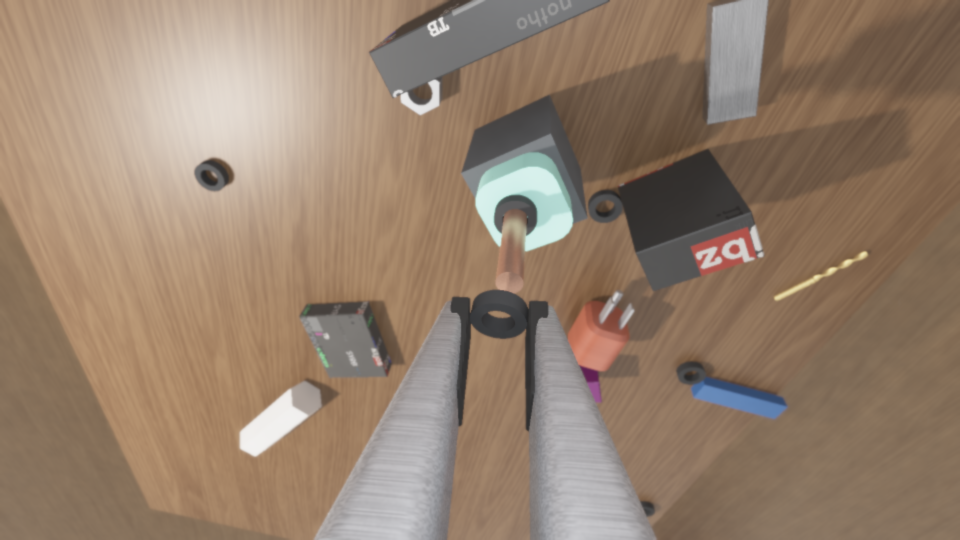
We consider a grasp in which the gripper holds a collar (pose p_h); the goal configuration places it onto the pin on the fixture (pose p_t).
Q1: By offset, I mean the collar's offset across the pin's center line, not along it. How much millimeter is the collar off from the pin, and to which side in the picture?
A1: 2.2 mm to the left

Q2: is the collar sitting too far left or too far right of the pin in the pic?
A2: too far left

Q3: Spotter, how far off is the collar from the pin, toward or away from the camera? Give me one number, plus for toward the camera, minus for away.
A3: -0.8 mm

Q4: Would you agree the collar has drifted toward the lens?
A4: No

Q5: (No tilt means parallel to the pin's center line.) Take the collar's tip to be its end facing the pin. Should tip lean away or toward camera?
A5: away

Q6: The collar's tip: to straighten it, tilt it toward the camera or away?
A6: Away, by 10°.
